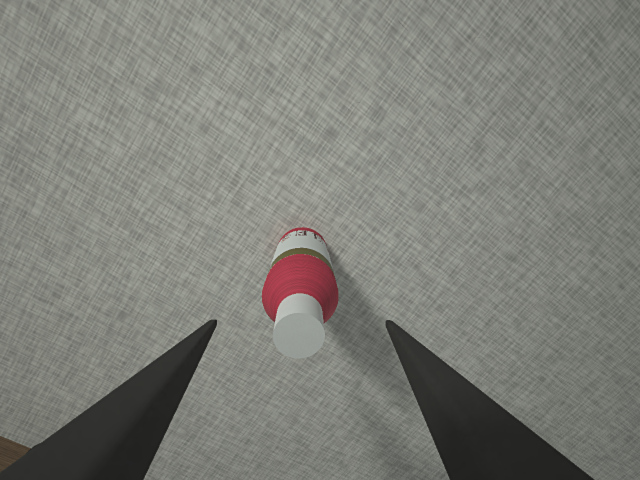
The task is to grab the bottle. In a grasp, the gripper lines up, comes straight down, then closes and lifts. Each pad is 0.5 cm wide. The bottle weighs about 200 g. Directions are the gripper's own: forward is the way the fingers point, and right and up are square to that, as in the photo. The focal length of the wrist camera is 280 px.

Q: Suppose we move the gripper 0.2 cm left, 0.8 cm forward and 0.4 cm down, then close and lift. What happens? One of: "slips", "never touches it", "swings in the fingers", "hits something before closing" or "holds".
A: holds
